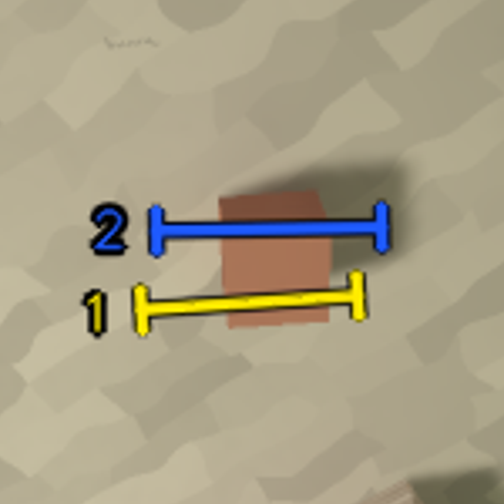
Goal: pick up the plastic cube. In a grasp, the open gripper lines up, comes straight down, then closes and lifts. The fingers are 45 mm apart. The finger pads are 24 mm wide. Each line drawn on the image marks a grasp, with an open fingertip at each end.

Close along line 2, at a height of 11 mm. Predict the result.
It's held firmly, and lifts cleanly.
